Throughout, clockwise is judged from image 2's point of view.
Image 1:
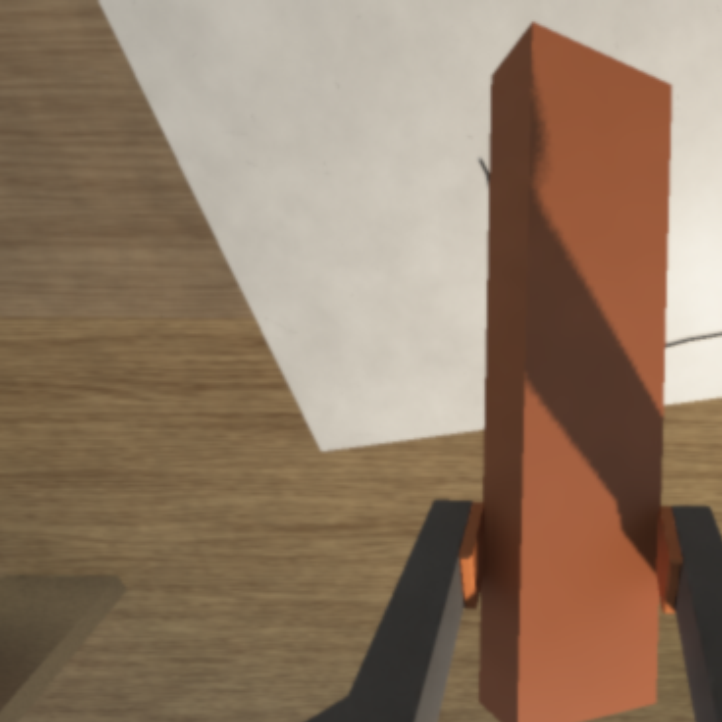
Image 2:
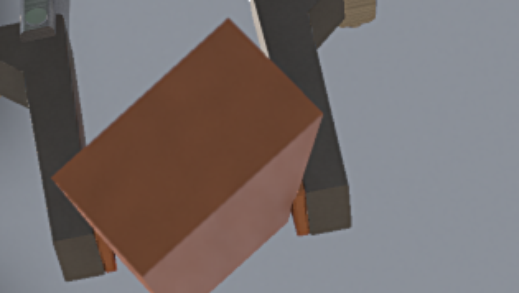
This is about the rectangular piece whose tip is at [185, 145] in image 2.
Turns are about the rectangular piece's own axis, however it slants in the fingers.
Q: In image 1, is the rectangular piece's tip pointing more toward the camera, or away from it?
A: Away
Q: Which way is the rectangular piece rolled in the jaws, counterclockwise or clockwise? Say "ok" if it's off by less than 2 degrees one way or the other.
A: Counterclockwise
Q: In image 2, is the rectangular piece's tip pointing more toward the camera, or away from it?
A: Toward
